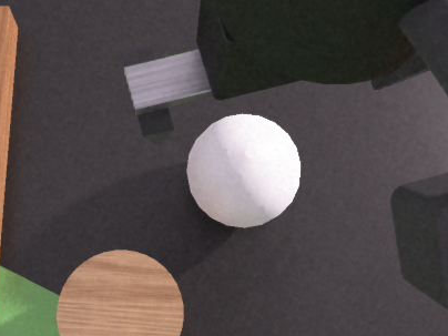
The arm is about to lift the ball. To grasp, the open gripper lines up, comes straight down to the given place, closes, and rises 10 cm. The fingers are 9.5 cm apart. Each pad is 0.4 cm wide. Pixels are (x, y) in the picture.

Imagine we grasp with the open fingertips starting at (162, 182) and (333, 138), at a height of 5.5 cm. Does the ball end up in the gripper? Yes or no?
No
